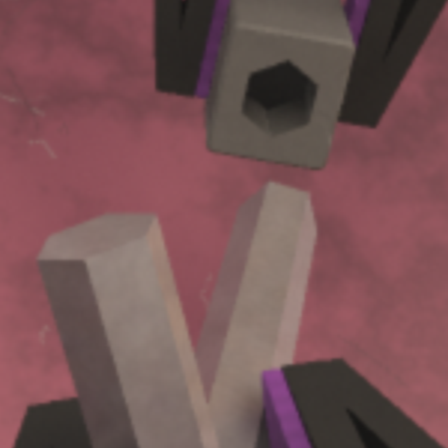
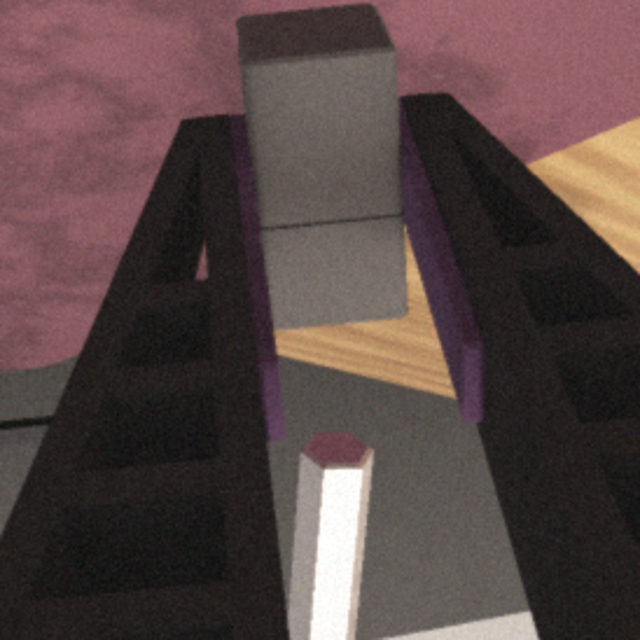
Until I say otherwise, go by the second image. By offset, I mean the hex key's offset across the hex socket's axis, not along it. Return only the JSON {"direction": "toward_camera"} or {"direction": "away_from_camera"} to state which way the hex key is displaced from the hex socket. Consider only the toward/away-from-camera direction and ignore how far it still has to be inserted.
{"direction": "away_from_camera"}

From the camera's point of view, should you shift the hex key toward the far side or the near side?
The near side

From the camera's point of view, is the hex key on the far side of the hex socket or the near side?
The far side

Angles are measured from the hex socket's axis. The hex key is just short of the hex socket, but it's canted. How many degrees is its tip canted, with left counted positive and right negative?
-8°
